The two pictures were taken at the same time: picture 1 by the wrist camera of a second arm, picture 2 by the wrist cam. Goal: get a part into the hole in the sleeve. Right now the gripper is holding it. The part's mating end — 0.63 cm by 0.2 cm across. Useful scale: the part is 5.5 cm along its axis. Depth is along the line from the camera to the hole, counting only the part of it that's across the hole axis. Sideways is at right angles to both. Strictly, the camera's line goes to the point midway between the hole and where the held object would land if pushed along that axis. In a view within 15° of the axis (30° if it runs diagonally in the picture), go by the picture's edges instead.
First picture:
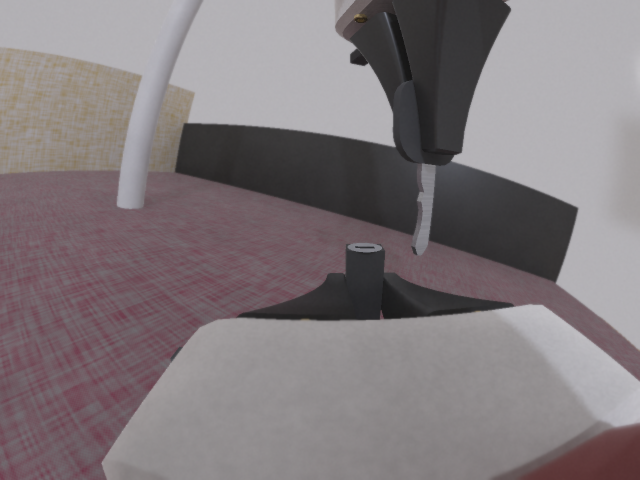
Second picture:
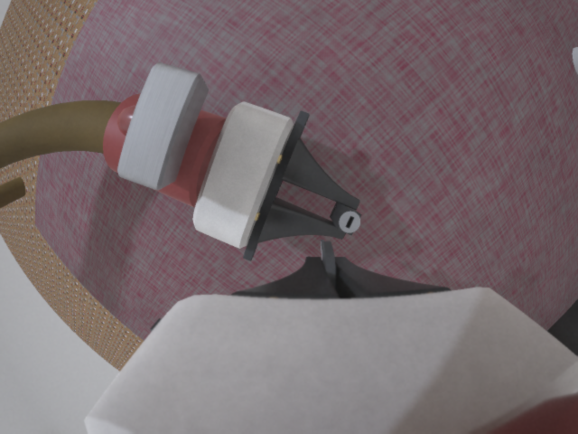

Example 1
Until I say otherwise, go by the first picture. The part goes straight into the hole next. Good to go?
Not yet. Swing the part's tail end 2 degrees left, pivoting on its tip. Roll it 26 degrees clockwise, as seen from its tail end. Shift the part 18.3 mm left and 5.5 mm to the far side. Then push it straight in.
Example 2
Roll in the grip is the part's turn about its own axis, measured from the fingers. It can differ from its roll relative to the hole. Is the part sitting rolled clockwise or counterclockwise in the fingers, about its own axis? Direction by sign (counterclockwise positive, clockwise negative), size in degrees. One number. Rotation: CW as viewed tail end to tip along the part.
4
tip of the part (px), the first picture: [417, 254]
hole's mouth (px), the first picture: [364, 247]
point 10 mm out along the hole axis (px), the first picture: [365, 219]
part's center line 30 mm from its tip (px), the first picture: [426, 161]
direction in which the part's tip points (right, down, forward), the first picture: [-0.03, 0.96, 0.27]
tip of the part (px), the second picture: [322, 242]
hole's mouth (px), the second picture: [349, 222]
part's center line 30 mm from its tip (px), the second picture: [325, 264]
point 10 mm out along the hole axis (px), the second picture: [354, 226]
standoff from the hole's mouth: 0.2 mm
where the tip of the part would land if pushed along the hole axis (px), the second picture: [322, 242]
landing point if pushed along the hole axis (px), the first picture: [417, 255]
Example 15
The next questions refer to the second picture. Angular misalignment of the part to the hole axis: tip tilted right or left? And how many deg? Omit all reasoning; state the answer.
right, 3 degrees
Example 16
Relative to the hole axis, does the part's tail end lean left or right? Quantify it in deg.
left, 3 degrees
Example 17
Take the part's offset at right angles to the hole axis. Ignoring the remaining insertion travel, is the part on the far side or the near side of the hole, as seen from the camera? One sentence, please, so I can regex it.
It is on the far side.
